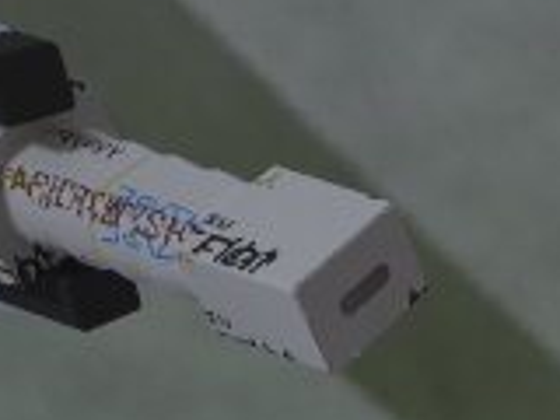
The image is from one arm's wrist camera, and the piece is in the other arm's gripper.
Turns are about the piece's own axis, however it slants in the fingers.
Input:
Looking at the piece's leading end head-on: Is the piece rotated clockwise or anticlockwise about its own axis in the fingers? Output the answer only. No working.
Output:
anticlockwise

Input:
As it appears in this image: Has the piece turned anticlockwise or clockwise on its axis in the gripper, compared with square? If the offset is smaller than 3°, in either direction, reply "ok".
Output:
anticlockwise
